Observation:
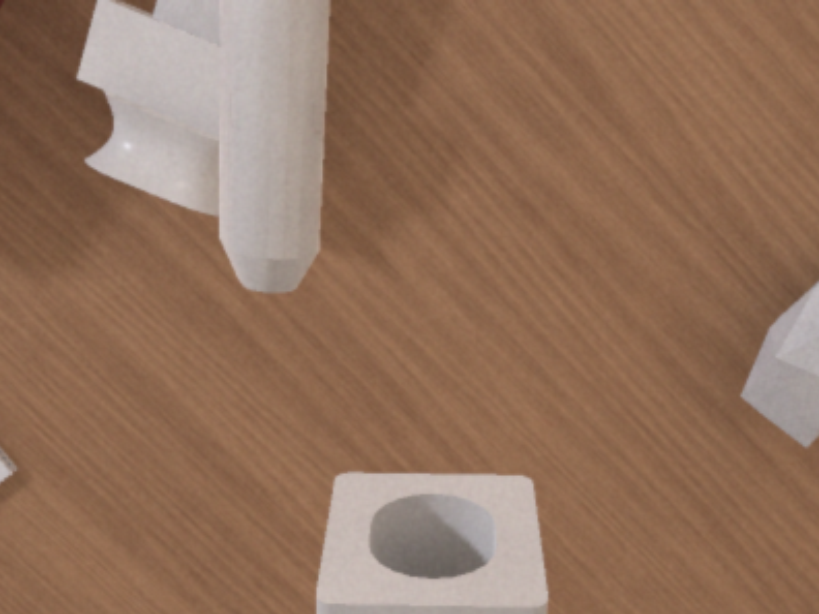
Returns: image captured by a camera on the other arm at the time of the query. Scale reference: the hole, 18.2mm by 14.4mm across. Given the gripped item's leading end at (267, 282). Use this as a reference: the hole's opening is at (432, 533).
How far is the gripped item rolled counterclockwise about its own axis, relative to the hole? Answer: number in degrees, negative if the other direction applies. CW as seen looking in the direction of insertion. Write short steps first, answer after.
Across its leading end, its midline runs from (240, 282) to (293, 281)
Matched to the hole, that would run from (240, 279) to (294, 284)
So it's rolled about 20° counterclockwise
So: 20

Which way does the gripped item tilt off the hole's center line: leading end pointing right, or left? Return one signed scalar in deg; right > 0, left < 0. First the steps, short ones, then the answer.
Leading end at (267, 282)
20 mm back along its center line: (272, 72)
If it were straight, that would be at (255, 74)
The difference has a component of 16.6 px right
At about 10.83 px/mm, that's 16.6 / 10.83 = 1.5 mm
Its back end leans asin(1.5 / 20) = 4° that way, so its leading end points left
So: -4

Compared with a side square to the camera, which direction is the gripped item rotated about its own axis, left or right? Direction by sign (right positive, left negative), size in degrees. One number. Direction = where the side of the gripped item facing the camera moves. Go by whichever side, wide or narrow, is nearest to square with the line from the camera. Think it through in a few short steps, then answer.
Across its leading end, its midline runs from (240, 282) to (293, 281)
Square to the camera, that would run from (240, 280) to (294, 283)
So it's rolled about 13° right
So: 13
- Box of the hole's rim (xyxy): [369, 494, 496, 578]
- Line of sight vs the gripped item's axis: 75°
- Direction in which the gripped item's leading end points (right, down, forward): [-0.08, 0.90, 0.43]
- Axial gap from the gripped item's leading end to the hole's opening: 30.0 mm
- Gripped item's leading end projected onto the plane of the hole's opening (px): (282, 534)
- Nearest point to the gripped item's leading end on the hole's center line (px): (436, 281)
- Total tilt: 6°
